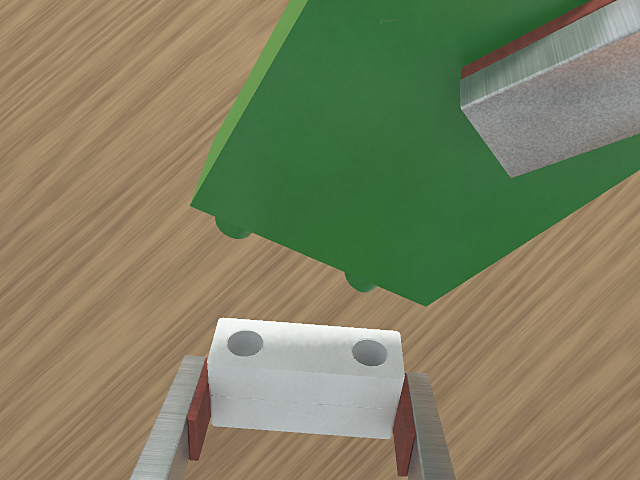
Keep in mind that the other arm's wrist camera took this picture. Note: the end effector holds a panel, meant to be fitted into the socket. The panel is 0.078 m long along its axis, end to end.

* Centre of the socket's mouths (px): (307, 346)
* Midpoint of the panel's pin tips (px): (298, 250)
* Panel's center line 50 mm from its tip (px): (441, 101)
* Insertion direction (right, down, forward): [-0.07, 0.82, 0.57]
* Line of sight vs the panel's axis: 40 degrees
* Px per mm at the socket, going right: 3.9
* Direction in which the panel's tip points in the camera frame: [-0.48, 0.48, 0.73]
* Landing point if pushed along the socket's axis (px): (293, 345)
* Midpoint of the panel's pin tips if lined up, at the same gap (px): (314, 252)

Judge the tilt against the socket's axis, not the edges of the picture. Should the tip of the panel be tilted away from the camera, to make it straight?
No

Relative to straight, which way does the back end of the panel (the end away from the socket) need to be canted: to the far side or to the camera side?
Far side

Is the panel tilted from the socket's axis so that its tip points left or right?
Left

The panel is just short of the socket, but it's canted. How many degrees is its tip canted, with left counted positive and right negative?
+25°
